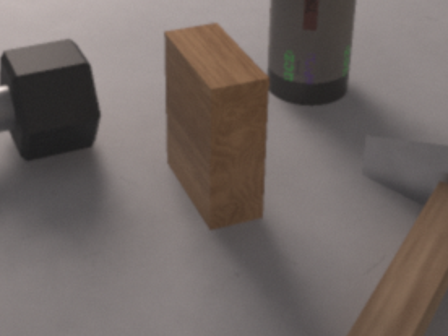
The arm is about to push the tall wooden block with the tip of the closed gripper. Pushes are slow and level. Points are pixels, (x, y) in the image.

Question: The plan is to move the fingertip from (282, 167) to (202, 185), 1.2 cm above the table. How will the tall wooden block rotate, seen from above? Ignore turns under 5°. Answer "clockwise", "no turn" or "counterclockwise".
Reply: clockwise
